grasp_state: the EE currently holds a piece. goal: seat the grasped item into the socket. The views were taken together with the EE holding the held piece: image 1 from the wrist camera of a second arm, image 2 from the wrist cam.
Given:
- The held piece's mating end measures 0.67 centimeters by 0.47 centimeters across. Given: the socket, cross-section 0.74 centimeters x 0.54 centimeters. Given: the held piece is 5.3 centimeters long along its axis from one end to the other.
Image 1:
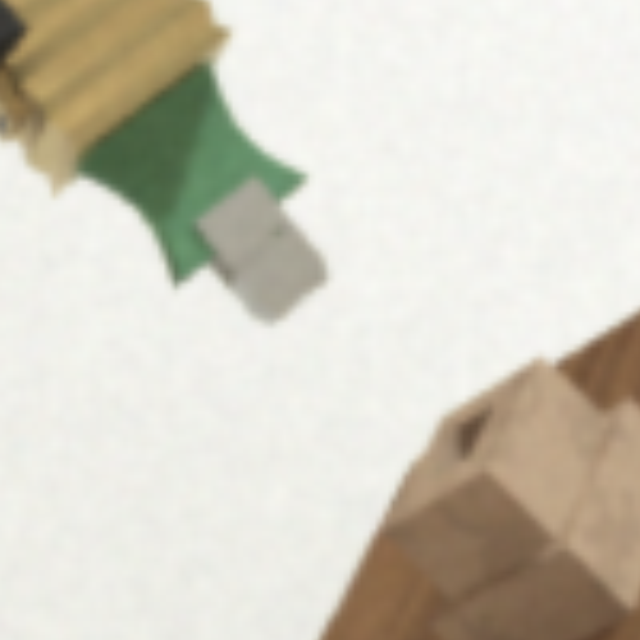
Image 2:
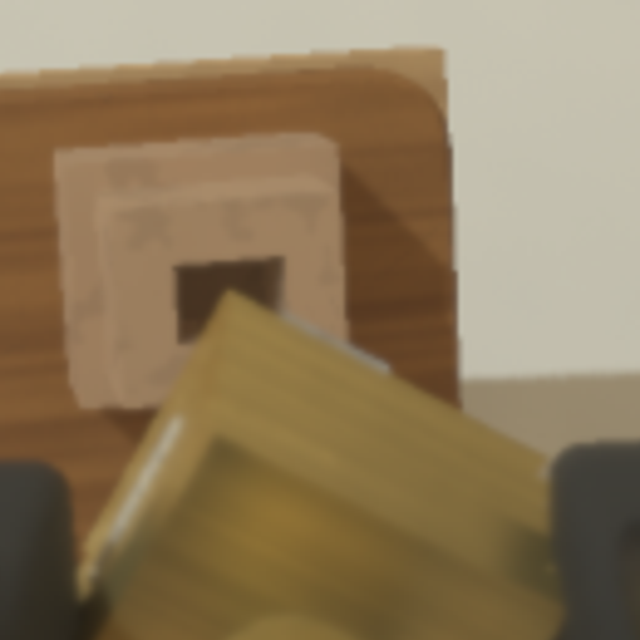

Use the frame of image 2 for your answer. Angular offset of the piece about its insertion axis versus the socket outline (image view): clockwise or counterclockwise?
clockwise
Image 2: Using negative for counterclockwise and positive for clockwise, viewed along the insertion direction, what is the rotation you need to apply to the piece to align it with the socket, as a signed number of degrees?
-31°
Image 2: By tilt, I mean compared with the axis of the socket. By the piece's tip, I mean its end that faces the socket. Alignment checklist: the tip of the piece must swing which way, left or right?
left
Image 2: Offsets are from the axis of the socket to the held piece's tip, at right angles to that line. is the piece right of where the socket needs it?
yes
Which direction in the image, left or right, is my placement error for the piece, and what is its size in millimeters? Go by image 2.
Right, 1.5 mm
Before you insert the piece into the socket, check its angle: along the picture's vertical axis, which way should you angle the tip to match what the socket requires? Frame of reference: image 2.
Down
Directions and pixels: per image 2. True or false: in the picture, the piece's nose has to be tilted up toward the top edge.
False
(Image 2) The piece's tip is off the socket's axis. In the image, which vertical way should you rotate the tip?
Down
